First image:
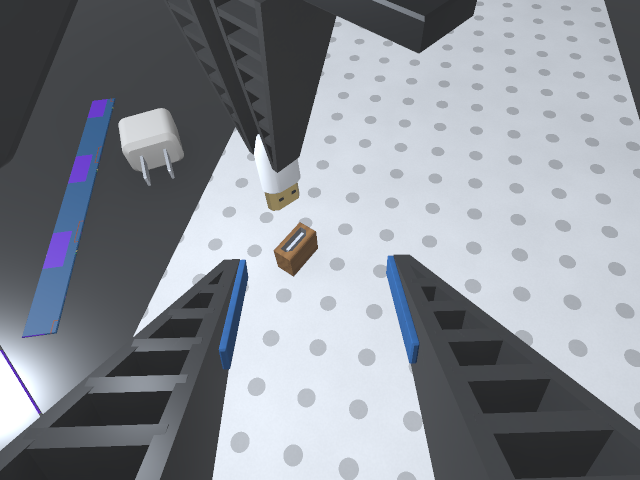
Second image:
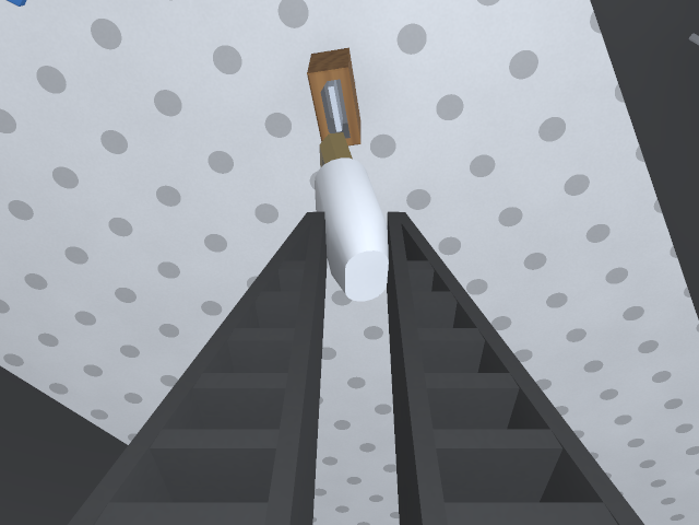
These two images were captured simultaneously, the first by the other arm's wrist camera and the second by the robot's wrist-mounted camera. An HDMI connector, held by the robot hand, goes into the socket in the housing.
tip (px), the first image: (285, 202)
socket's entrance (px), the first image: (295, 240)
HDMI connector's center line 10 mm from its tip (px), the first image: (281, 181)
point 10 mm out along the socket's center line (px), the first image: (292, 227)
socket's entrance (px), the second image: (335, 111)
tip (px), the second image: (331, 164)
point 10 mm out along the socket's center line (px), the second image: (333, 129)
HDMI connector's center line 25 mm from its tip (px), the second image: (359, 255)
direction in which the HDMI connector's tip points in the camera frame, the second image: [-0.21, -0.70, 0.68]
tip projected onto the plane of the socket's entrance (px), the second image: (336, 108)
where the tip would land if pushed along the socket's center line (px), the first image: (293, 240)
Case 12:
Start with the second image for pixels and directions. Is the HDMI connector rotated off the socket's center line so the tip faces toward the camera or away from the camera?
toward
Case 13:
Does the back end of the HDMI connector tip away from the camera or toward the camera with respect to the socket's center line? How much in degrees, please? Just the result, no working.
away, 6.5 degrees
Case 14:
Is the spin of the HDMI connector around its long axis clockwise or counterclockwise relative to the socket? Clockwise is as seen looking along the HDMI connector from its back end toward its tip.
clockwise
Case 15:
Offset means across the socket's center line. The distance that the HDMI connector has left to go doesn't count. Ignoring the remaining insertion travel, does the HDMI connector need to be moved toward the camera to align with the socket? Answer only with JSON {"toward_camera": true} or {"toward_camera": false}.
{"toward_camera": false}
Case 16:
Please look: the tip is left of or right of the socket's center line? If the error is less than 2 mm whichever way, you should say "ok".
ok
